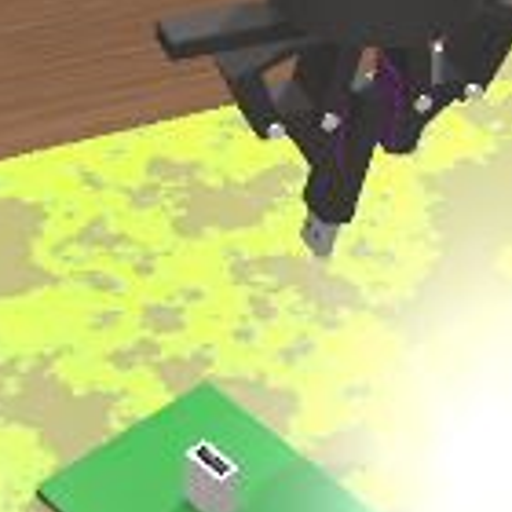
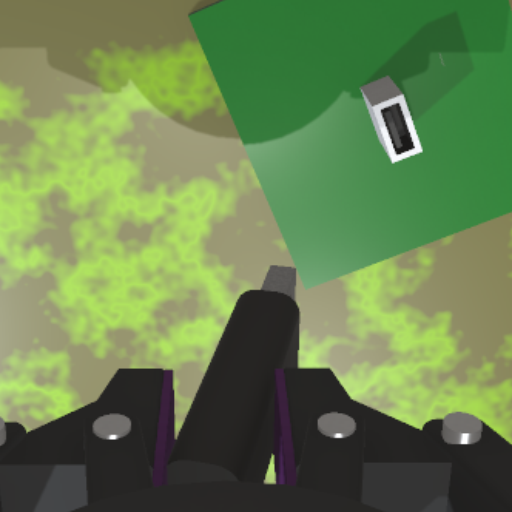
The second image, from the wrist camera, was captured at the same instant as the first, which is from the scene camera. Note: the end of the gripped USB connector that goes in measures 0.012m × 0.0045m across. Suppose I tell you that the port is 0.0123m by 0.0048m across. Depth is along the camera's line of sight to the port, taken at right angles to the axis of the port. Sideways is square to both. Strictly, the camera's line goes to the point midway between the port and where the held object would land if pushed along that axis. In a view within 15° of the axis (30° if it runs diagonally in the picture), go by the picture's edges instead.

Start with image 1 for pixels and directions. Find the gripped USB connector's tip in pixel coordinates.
(314, 247)
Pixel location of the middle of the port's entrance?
(212, 460)
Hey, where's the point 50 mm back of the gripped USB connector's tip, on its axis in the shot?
(363, 90)
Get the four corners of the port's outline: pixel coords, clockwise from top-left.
(192, 452), (204, 445), (231, 468), (220, 475)
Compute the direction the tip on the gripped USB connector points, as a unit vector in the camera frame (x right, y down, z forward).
[-0.16, 0.86, 0.49]
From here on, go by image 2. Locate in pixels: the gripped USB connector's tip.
(282, 295)
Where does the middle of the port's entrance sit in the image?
(397, 129)
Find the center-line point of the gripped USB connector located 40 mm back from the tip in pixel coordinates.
(225, 451)
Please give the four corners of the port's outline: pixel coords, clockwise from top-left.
(380, 109), (399, 102), (415, 148), (396, 155)
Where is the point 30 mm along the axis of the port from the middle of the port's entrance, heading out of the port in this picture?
(423, 167)
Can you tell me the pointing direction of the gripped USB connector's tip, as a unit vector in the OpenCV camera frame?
[0.25, -0.50, 0.83]
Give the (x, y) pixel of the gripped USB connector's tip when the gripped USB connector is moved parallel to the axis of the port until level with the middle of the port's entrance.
(265, 170)
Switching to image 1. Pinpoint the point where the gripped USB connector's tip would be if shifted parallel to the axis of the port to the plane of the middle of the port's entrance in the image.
(296, 415)
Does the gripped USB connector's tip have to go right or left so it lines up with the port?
left
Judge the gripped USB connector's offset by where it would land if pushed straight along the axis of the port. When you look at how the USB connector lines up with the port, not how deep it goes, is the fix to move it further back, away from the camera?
No
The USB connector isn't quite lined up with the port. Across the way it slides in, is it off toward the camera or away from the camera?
away
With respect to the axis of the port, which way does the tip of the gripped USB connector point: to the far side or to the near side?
near side
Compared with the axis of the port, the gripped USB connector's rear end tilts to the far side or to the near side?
far side
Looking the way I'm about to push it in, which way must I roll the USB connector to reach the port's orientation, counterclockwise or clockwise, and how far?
Counterclockwise, 22.7°.
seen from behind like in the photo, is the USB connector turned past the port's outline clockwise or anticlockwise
clockwise
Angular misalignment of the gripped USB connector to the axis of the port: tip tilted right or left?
left
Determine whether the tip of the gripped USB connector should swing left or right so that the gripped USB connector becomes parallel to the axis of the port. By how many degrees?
right, 10.1°
